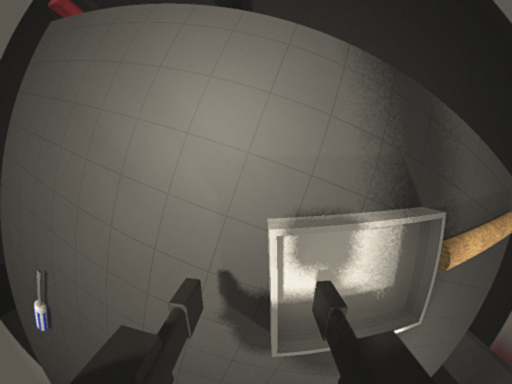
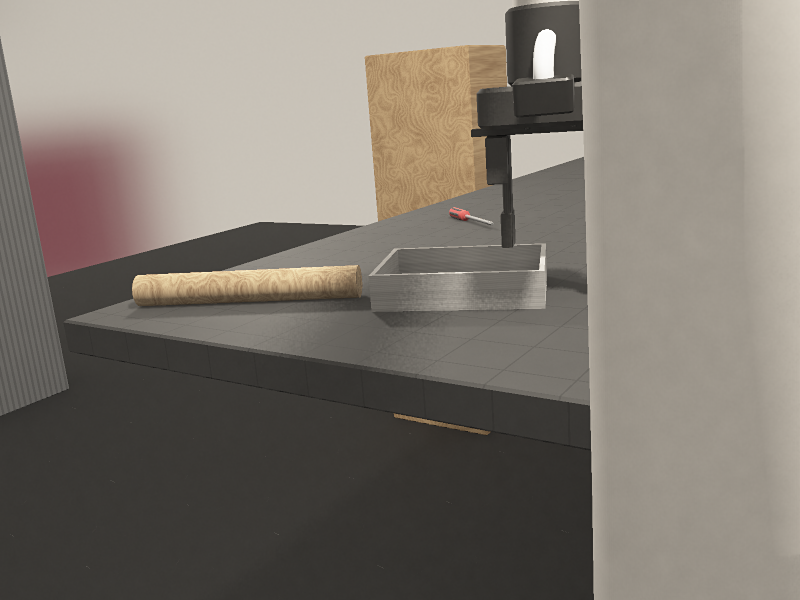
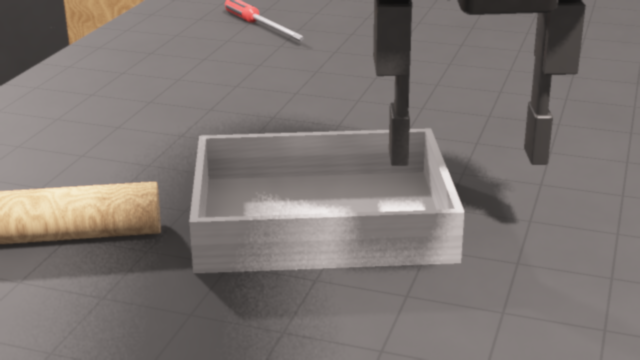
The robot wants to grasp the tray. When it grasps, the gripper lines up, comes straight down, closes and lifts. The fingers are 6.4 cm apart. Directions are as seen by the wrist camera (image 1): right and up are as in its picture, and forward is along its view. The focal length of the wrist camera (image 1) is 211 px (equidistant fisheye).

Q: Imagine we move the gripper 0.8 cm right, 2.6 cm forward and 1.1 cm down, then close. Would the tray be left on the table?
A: No

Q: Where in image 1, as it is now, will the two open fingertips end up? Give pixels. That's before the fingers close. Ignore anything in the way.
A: (223, 291) and (314, 292)
